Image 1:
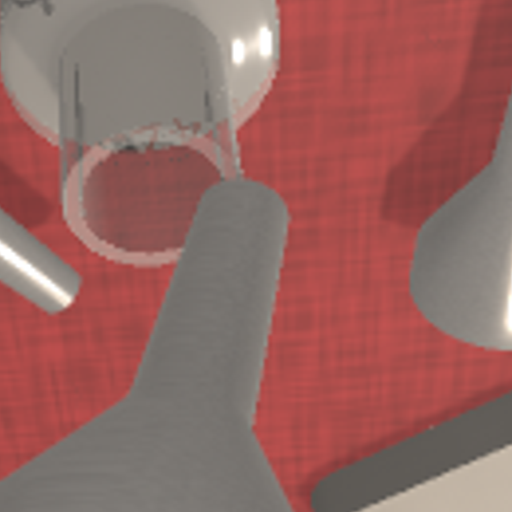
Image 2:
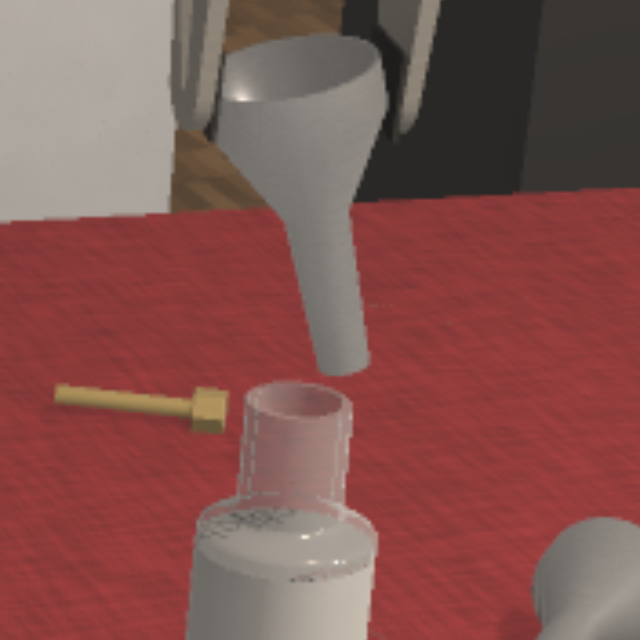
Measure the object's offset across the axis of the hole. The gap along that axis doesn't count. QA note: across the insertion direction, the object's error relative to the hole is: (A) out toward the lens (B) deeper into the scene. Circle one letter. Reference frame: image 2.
B

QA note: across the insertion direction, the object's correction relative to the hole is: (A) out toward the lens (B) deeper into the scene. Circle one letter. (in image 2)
A

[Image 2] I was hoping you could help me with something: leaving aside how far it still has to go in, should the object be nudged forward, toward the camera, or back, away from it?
forward

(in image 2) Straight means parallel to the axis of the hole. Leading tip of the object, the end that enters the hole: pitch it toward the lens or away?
Toward the lens

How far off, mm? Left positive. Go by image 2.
-8.0 mm

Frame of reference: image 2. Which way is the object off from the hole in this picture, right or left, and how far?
Right, 8.0 mm

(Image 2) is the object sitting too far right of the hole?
yes

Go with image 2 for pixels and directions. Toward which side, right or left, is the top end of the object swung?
left

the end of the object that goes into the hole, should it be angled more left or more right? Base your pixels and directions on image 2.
left

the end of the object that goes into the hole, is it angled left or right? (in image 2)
right
